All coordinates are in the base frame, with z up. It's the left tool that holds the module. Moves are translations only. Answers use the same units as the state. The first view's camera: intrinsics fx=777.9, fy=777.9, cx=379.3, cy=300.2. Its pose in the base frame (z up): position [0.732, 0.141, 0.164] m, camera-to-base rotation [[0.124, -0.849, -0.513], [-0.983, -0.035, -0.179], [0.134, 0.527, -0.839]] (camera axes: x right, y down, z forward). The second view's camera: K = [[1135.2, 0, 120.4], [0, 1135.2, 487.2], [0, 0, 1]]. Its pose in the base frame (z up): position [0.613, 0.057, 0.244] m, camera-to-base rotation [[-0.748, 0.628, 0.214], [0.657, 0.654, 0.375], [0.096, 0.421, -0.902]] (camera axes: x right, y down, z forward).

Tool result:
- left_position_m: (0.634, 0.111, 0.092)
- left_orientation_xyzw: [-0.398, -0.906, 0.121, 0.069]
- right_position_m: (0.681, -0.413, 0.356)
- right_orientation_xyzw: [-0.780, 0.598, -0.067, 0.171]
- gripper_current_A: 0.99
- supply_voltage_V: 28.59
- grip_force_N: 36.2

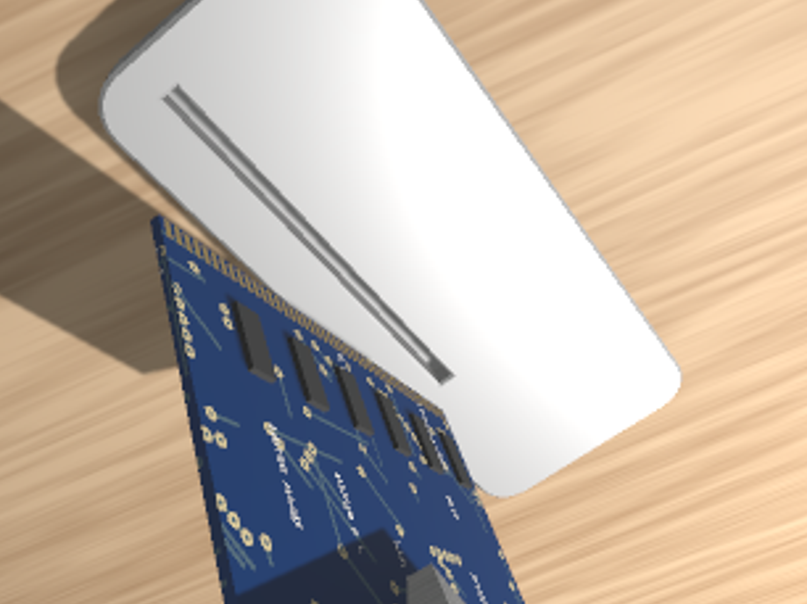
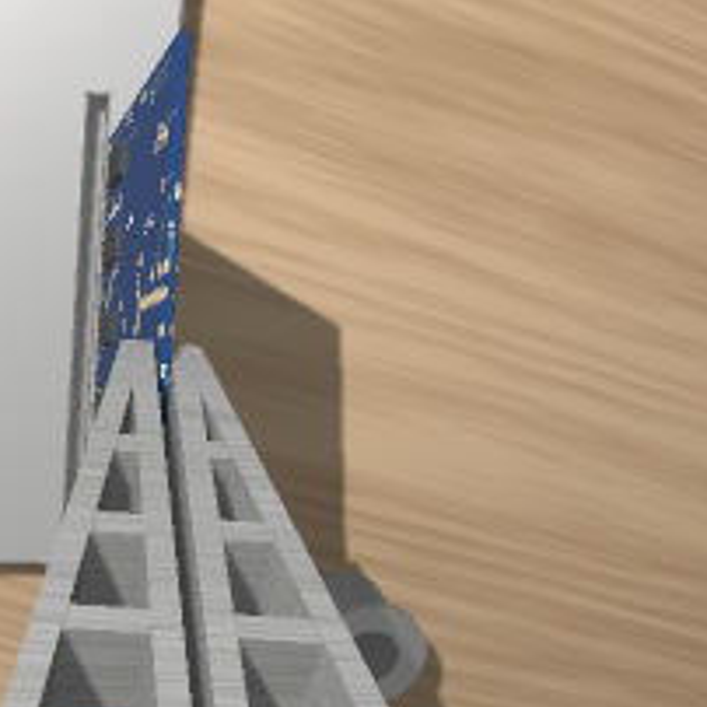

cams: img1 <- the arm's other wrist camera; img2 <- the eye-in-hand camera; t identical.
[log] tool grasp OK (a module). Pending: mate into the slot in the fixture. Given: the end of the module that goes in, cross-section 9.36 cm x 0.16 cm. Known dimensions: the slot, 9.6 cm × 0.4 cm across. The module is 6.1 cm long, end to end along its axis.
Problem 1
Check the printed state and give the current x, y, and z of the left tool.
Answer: (0.634, 0.111, 0.092)
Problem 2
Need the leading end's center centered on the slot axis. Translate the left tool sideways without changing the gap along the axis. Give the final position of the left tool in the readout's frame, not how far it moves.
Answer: (0.633, 0.110, 0.092)
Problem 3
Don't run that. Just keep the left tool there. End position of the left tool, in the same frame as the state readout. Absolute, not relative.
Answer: (0.634, 0.111, 0.092)
